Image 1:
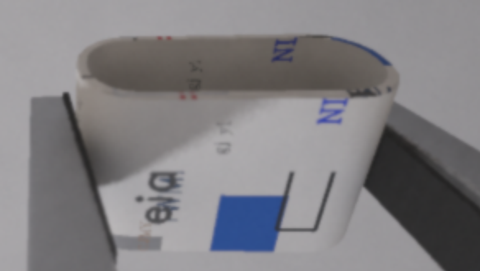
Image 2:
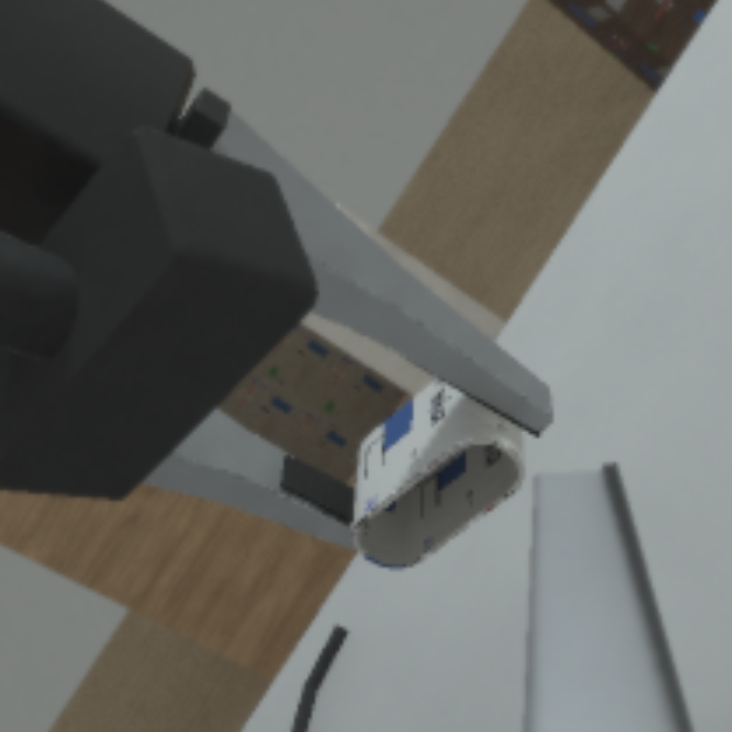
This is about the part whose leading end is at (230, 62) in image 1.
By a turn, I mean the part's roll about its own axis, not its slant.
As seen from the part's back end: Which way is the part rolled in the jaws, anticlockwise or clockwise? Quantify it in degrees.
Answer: 7° anticlockwise

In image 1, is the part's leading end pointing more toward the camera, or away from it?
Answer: toward

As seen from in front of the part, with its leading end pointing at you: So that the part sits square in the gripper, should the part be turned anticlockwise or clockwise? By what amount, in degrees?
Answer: 7° anticlockwise

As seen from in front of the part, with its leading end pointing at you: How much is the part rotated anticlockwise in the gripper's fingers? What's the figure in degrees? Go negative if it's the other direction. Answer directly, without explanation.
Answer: -7

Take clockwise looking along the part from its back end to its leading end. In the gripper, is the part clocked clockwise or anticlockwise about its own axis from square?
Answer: anticlockwise
